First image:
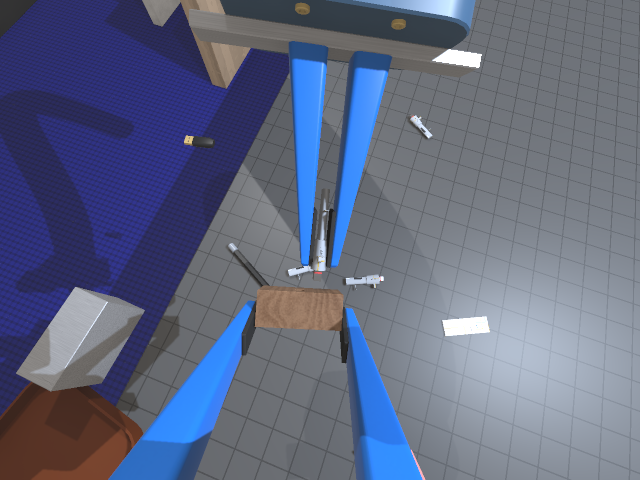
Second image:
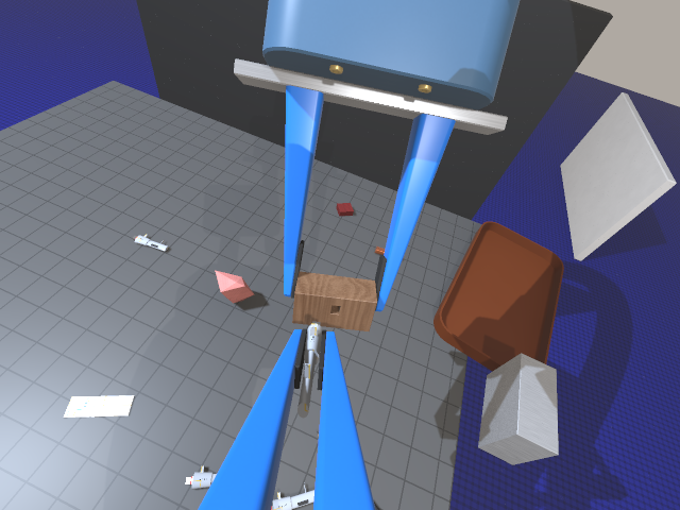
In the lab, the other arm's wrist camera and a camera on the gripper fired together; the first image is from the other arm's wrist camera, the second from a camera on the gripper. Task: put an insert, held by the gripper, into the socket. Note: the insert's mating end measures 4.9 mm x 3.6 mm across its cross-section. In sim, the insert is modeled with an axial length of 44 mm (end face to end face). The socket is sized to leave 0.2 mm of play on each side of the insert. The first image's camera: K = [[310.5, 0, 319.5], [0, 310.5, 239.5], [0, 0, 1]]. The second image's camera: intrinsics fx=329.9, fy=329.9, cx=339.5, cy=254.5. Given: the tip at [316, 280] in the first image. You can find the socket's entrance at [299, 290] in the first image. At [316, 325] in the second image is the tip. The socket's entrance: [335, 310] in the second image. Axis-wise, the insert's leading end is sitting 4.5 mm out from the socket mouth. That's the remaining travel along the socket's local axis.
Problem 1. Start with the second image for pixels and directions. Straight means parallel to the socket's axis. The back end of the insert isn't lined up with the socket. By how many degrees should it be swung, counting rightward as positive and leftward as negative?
+2°

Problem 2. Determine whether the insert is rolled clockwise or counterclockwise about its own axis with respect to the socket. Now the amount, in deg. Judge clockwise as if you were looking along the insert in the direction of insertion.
Hard to tell from this view: somewhere between 20° clockwise and 13° counterclockwise. I'd look again from closer, or from another side.

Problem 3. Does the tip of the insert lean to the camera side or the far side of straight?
It leans to the far side, by 5°.

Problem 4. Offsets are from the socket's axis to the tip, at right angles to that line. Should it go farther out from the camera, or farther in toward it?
Farther in toward the camera, 6.4 mm.

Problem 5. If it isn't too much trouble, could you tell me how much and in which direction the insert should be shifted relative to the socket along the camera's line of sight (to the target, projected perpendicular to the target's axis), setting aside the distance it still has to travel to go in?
6.4 mm toward the camera

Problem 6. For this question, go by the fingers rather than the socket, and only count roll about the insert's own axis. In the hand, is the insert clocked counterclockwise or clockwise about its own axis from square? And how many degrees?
Unclear from this view: somewhere between 16° clockwise and 17° counterclockwise. A closer look or another angle would help.

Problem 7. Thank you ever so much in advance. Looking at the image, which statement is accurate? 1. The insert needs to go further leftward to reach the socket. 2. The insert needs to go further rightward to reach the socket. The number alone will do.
2

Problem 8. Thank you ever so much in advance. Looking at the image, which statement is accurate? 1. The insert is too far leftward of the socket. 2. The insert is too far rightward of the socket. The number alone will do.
1

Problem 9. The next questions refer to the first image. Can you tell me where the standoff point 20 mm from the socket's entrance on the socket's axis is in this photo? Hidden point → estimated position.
[302, 247]

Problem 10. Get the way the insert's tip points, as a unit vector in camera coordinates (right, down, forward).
[-0.10, 0.99, 0.03]

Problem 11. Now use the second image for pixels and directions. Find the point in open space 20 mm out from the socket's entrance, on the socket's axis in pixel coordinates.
[334, 343]

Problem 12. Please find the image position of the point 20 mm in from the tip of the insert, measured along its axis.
[311, 358]

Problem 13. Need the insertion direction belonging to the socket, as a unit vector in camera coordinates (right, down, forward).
[0.02, -0.57, 0.82]

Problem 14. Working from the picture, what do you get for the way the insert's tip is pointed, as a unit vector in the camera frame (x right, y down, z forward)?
[0.04, -0.48, 0.87]

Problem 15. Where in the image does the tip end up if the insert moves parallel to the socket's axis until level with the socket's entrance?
[317, 318]

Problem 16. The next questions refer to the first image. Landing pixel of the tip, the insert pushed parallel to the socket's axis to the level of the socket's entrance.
[316, 289]

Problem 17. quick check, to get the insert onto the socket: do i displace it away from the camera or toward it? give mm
toward the camera, 7.1 mm
